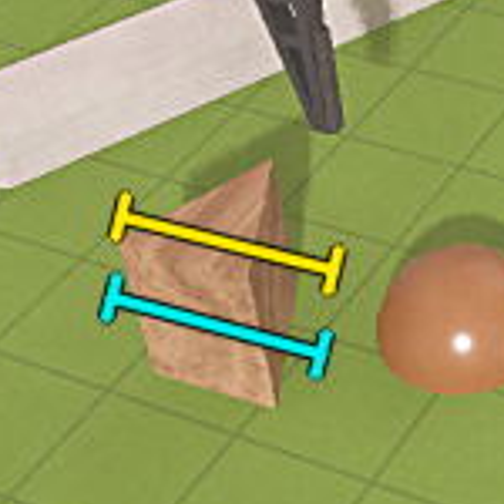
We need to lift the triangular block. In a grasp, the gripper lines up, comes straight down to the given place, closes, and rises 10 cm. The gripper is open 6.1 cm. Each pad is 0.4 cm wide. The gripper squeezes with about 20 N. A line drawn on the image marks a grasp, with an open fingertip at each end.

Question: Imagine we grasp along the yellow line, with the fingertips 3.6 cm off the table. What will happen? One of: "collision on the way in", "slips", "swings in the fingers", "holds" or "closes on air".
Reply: holds
